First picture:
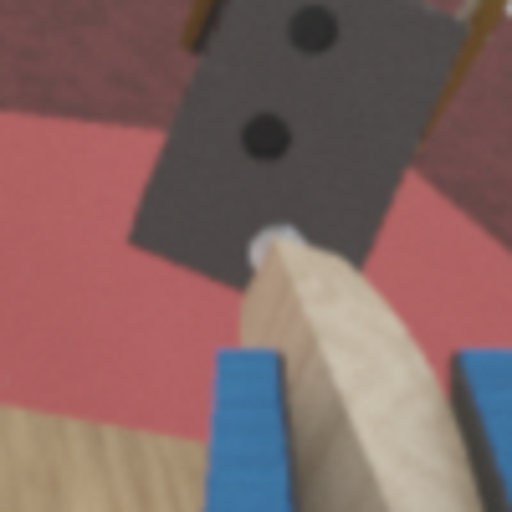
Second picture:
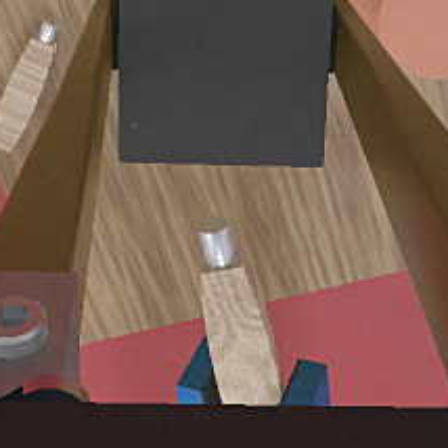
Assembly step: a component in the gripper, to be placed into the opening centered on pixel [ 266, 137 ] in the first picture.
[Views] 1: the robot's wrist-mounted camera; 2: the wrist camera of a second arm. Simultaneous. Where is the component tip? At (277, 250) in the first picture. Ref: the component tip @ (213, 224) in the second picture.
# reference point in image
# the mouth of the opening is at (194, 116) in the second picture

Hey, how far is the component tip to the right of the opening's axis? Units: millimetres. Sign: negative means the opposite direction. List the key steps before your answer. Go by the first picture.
Leading end at (277, 250), opening at (266, 137)
Gap along the axis ≈ 25.8 mm
Pushed straight in, it lands at (271, 202)
Its miss has a component of 6.0 px to the right
Scale that way ≈ 6.92 px/mm
Offset = 6.0 / 6.92 = 0.9 mm
So: 0.9
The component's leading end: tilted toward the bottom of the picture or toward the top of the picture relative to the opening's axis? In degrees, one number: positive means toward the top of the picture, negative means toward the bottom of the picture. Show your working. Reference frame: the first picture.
Leading end at (277, 250)
30 mm back along its center line: (335, 386)
If it were straight, that would be at (286, 329)
The difference has a component of 60.3 px toward the bottom of the picture
At about 9.62 px/mm, that's 60.3 / 9.62 = 6.3 mm
Its tail end leans asin(6.3 / 30) = 12° that way, so its leading end points toward the top of the picture
So: 12
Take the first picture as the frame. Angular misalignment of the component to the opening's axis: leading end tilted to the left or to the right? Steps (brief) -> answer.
Leading end at (277, 250)
30 mm back along its center line: (335, 386)
If it were straight, that would be at (286, 329)
The difference has a component of 50.0 px to the right
At about 9.76 px/mm, that's 50.0 / 9.76 = 5.1 mm
Its tail end leans asin(5.1 / 30) = 10° that way, so its leading end points to the left
So: Left
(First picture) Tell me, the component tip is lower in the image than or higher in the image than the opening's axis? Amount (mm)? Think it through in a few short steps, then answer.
Leading end at (277, 250), opening at (266, 137)
Gap along the axis ≈ 25.8 mm
Pushed straight in, it lands at (271, 202)
Its miss has a component of 64.8 px toward the bottom of the picture
Scale that way ≈ 6.87 px/mm
Offset = 64.8 / 6.87 = 9.4 mm
So: Lower, 9.4 mm
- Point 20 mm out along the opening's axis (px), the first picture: (269, 166)
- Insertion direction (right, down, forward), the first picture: [0.02, -0.04, 1.00]
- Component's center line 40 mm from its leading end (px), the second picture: (251, 380)
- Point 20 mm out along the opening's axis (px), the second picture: (191, 214)
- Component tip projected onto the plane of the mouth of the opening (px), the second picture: (216, 103)
